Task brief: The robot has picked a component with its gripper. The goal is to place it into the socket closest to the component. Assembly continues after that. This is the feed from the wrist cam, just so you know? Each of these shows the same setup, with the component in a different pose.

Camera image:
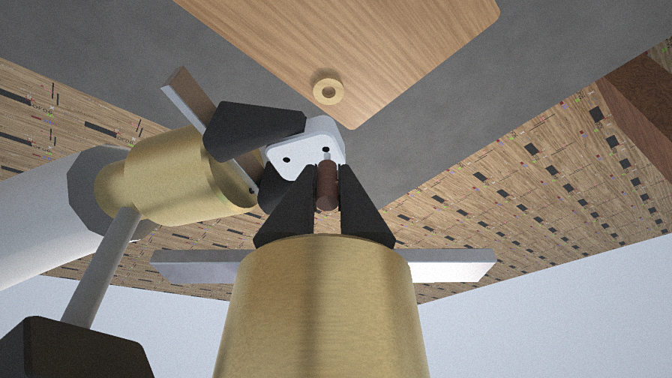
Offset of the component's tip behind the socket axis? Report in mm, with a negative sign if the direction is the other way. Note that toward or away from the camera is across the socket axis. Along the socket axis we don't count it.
-3
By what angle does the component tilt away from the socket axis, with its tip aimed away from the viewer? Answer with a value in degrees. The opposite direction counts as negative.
6
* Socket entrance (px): (325, 149)
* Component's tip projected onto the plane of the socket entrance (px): (327, 146)

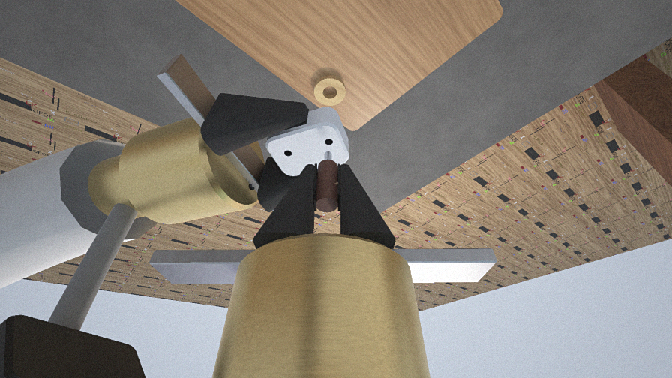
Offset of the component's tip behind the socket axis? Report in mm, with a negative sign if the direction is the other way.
4
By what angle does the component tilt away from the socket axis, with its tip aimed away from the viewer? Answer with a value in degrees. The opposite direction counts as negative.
2
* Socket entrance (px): (328, 142)
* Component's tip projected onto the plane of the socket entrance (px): (328, 147)

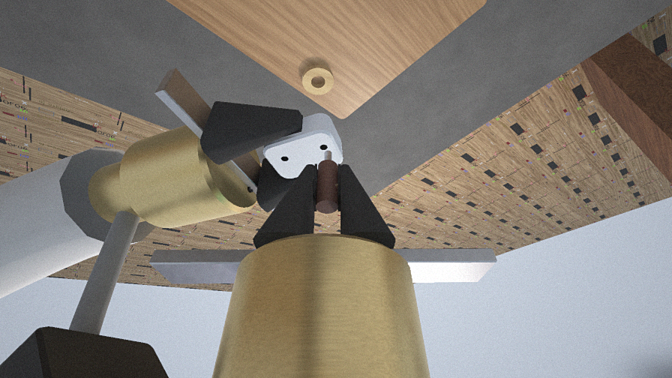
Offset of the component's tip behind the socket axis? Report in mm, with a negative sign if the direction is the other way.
-5
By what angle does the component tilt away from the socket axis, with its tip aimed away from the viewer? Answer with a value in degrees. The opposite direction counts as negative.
3
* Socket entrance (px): (323, 147)
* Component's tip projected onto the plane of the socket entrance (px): (327, 140)

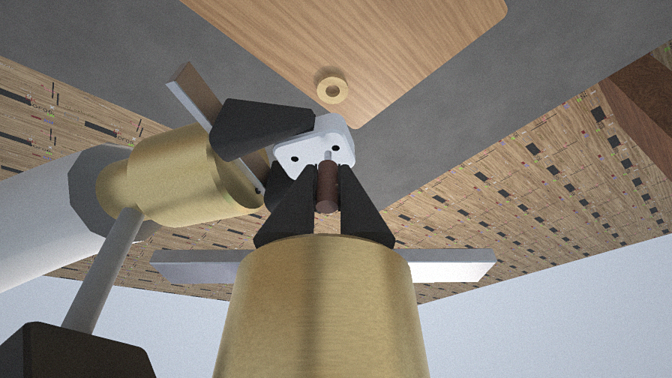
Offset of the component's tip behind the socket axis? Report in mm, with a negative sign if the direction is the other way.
0
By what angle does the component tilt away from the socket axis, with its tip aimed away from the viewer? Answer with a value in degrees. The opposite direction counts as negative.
0
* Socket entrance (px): (335, 148)
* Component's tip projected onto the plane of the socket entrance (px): (328, 148)

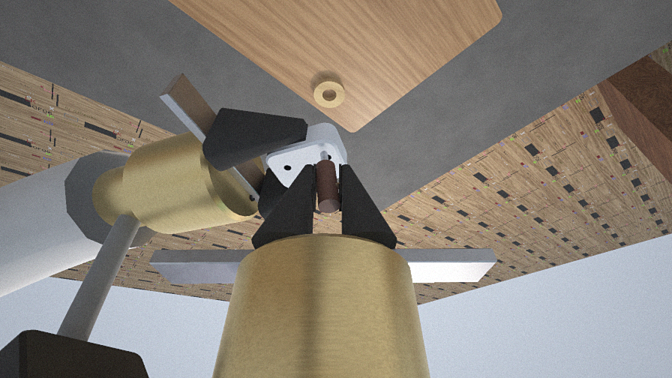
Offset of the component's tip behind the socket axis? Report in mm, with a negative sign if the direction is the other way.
-5
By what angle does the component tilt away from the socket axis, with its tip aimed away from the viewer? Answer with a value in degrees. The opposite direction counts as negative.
2
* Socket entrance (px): (327, 157)
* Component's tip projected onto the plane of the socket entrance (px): (324, 150)

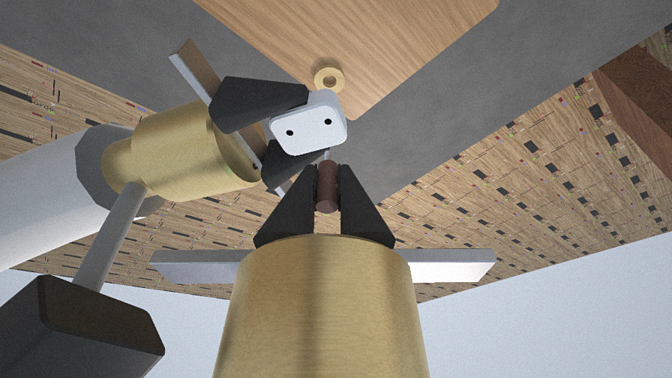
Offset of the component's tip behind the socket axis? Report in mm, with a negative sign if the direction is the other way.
4
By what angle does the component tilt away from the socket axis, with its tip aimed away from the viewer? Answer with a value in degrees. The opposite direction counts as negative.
0
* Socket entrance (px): (328, 121)
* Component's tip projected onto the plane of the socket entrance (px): (328, 126)
